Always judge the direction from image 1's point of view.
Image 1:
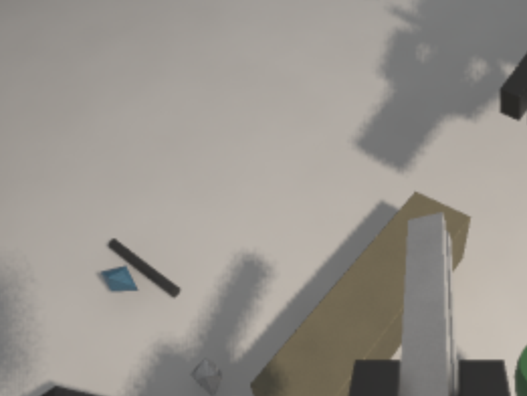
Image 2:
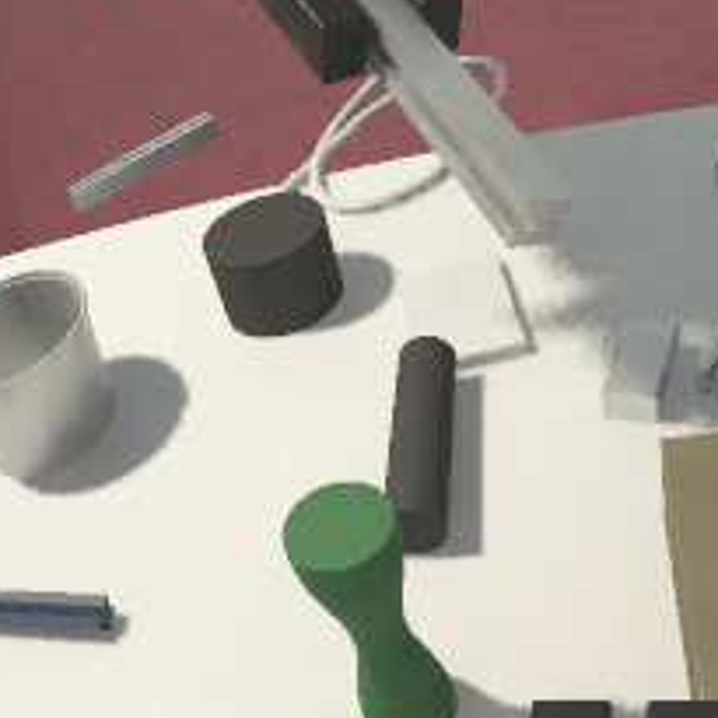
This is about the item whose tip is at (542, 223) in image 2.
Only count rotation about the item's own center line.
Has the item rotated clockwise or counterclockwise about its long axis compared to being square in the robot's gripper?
Counterclockwise
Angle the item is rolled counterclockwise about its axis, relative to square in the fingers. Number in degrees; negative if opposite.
15
